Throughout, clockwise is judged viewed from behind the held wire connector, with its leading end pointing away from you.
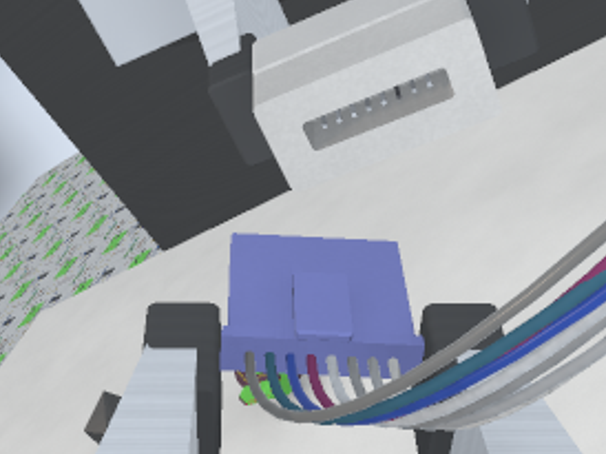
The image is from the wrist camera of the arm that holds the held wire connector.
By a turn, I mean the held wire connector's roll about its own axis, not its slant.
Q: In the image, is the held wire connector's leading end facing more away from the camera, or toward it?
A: away

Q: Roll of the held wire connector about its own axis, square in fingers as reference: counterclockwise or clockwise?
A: clockwise
